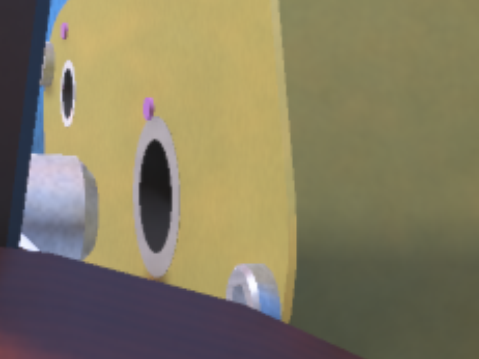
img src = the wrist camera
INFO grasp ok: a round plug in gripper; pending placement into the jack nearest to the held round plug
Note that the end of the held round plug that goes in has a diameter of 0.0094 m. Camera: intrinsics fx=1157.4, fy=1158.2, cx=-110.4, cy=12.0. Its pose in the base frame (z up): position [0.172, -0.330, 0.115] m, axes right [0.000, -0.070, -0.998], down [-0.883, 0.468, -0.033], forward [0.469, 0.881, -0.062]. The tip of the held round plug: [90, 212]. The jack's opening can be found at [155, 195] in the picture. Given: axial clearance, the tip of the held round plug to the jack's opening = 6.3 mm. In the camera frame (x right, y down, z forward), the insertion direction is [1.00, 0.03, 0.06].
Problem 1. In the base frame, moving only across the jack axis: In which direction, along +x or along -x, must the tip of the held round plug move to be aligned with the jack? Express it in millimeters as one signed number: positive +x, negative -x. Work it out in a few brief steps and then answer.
Move toward the bottom of the picture ≈ -1.5 mm, along [-0.95, 0.32, 0.00]
Move to the far side ≈ 2.3 mm, along [0.32, 0.95, 0.00]
x: -1.5 × -0.95 + 2.3 × 0.32 = 2.2 mm
Answer: 2.2
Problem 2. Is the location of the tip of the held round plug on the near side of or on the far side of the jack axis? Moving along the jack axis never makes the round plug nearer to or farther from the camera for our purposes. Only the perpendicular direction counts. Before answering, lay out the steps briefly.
Tip at [90, 212], jack at [155, 195]
Gap along the axis ≈ 6.3 mm
Pushed straight in, it lands at [163, 214]
Its miss has a component of 7.8 px to the near side
Scale that way ≈ 3.45 px/mm
Offset = 7.8 / 3.45 = 2.3 mm
Answer: near side
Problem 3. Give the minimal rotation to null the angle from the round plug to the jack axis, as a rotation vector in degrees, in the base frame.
[1, -1, 0]
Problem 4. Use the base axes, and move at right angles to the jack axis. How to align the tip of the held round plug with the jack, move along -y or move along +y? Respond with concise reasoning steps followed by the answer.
Move toward the bottom of the picture ≈ -1.5 mm, along [-0.95, 0.32, 0.00]
Move to the far side ≈ 2.3 mm, along [0.32, 0.95, 0.00]
y: -1.5 × 0.32 + 2.3 × 0.95 = 1.7 mm
Answer: +y
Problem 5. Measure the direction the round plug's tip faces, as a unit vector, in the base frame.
[-0.02, -0.01, -1.00]
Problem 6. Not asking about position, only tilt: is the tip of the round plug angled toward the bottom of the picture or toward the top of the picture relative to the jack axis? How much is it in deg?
down, 1°
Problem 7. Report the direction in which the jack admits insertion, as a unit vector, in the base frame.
[0.00, 0.00, -1.00]
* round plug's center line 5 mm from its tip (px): [31, 210]
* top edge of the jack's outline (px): [154, 139]
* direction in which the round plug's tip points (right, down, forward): [1.00, 0.05, 0.04]
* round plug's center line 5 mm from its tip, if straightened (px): [31, 211]
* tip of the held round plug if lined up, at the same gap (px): [83, 194]
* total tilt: 1°
